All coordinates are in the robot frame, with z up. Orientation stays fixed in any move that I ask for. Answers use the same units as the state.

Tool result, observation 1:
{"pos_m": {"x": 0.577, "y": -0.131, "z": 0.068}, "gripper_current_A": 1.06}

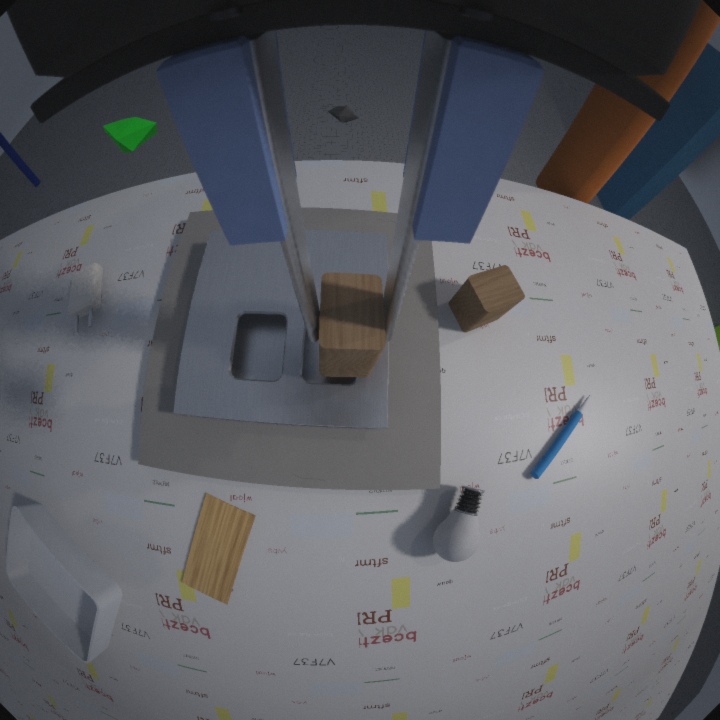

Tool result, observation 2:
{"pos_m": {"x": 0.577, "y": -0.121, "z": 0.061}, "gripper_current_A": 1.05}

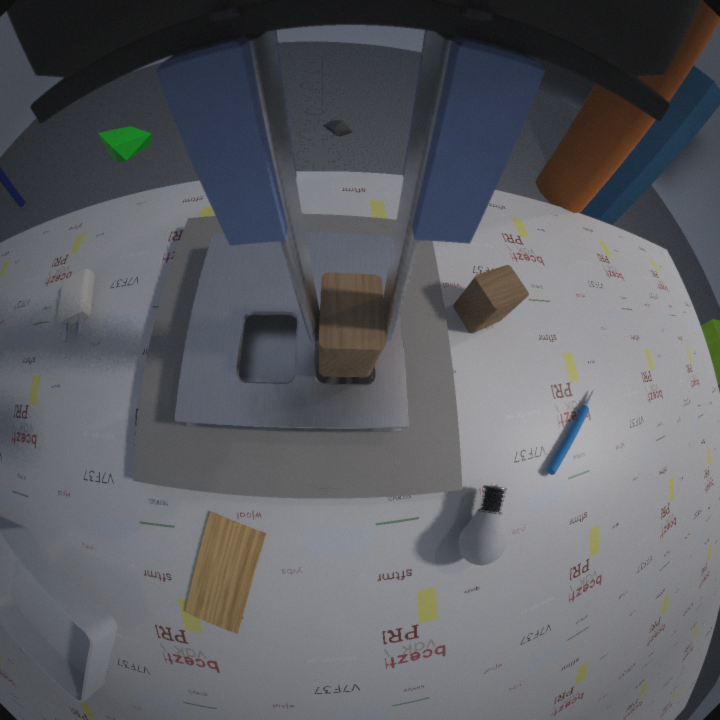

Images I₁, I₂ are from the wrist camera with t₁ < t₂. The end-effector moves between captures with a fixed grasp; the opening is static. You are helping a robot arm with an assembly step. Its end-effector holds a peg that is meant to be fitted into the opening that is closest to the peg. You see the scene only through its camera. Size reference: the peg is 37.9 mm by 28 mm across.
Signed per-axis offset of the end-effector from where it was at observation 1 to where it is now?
{"x": 0.000, "y": 0.010, "z": -0.007}
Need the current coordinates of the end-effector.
{"x": 0.577, "y": -0.121, "z": 0.061}
